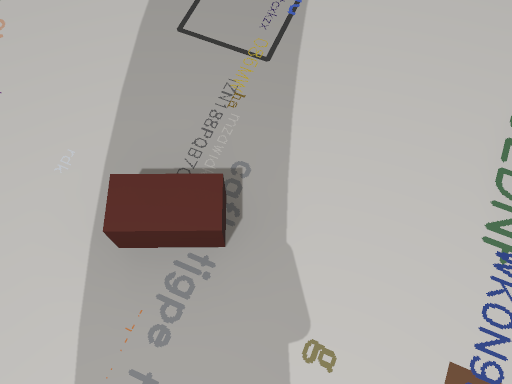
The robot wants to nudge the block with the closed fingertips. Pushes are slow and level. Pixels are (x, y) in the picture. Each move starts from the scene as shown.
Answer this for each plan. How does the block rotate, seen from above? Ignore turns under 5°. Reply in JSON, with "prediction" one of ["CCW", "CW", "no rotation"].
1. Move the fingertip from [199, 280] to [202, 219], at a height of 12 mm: {"prediction": "CCW"}
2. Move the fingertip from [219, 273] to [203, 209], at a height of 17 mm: {"prediction": "CCW"}
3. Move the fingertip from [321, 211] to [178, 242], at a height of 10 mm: {"prediction": "CW"}
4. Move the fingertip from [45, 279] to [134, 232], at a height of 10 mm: {"prediction": "no rotation"}
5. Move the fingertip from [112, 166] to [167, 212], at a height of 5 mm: {"prediction": "CCW"}
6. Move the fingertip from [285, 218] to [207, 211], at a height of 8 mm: {"prediction": "no rotation"}
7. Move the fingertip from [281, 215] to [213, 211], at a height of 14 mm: {"prediction": "no rotation"}
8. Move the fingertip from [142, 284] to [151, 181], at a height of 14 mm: {"prediction": "CW"}
